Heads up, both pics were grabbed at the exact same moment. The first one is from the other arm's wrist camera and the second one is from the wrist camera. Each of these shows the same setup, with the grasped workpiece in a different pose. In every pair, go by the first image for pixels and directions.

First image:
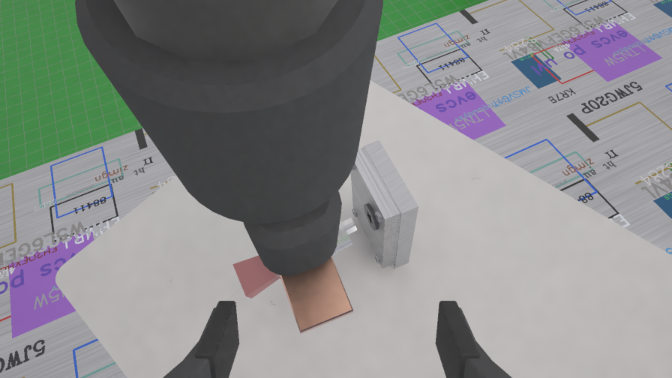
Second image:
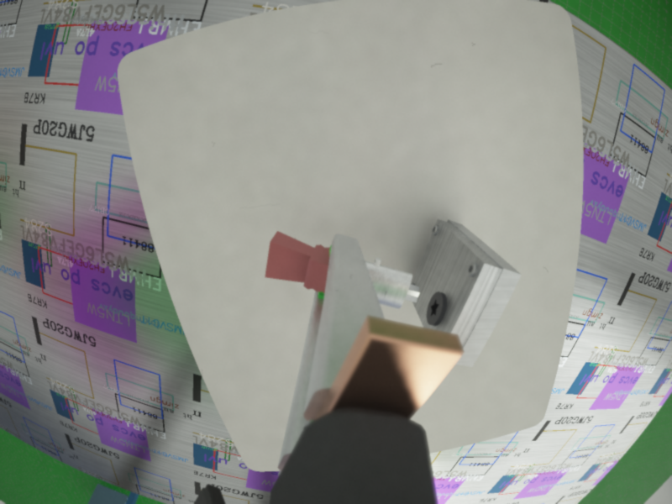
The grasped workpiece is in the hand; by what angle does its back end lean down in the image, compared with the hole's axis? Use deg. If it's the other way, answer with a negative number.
6
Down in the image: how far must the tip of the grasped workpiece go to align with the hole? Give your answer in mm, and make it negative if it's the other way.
0.0
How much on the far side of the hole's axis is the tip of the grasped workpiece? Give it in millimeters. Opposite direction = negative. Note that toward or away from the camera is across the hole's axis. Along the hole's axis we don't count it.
5.2
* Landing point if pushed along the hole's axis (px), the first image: (368, 218)

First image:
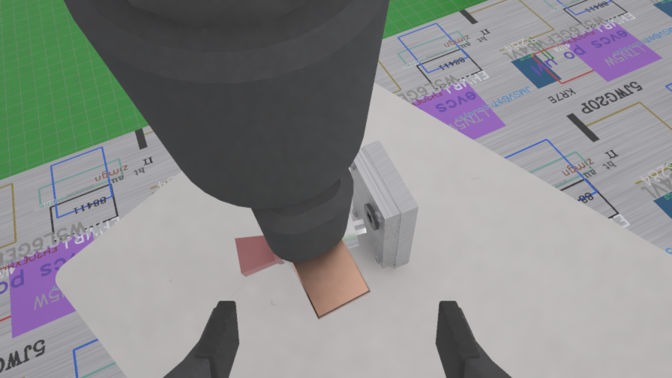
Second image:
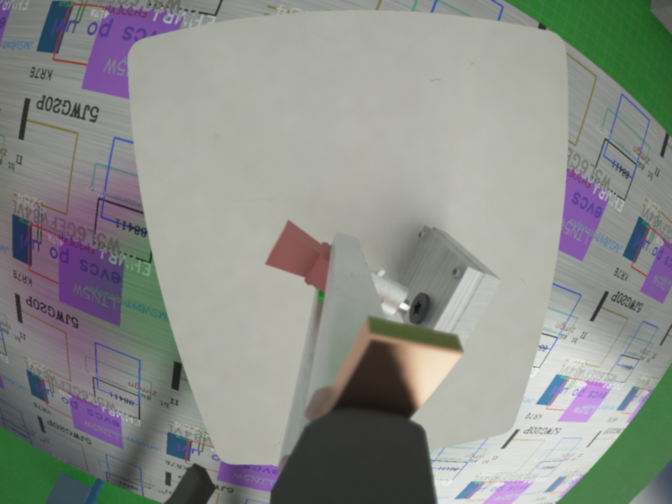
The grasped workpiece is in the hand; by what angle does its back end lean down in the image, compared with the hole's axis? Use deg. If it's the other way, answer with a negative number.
-7
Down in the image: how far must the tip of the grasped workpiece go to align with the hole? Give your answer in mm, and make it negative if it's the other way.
-3.3
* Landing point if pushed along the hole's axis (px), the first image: (371, 222)
